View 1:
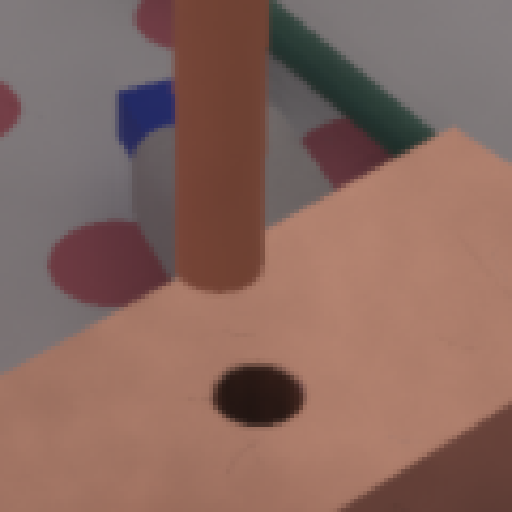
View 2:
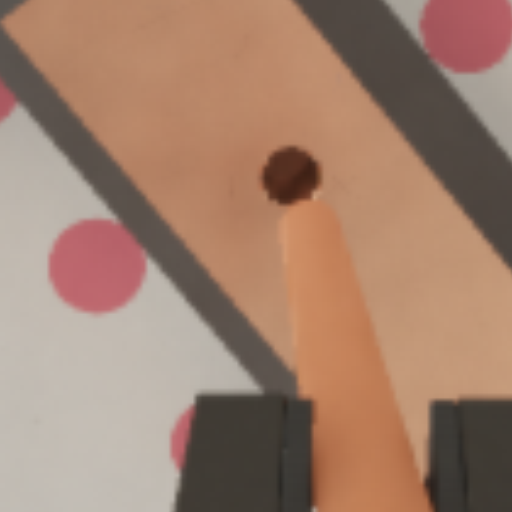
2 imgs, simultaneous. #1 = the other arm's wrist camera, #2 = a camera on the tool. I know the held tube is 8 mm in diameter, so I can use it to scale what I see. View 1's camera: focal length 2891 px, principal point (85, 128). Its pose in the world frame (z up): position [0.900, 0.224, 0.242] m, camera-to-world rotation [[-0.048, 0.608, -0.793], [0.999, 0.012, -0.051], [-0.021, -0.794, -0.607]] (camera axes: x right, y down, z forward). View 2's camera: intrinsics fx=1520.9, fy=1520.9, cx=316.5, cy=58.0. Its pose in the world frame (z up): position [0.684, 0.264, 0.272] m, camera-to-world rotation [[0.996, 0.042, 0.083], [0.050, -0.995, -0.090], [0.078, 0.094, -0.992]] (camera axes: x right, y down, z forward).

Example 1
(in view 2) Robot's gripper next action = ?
Move the held tube 1.5 mm left and 3.9 mm up in the image. Then guide it straight in.

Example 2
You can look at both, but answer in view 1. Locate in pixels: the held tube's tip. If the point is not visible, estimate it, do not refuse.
(218, 265)

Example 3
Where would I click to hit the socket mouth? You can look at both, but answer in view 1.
(258, 393)

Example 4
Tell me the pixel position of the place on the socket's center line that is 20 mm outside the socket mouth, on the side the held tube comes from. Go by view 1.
(261, 229)

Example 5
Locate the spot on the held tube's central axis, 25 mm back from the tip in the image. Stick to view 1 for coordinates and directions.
(220, 35)

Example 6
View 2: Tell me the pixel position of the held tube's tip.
(310, 229)

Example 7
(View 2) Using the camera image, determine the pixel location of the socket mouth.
(291, 178)

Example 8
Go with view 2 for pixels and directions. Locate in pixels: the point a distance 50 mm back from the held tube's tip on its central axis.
(332, 331)

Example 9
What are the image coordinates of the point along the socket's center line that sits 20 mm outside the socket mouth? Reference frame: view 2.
(300, 204)

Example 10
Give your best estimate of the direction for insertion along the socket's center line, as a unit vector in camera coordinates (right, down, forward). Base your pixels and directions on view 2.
[-0.08, -0.09, 0.99]

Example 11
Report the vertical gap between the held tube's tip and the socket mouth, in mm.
17.2 mm

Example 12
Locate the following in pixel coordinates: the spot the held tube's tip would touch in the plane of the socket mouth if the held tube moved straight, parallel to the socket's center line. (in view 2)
(301, 204)

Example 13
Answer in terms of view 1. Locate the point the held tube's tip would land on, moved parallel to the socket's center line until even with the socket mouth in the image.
(217, 405)
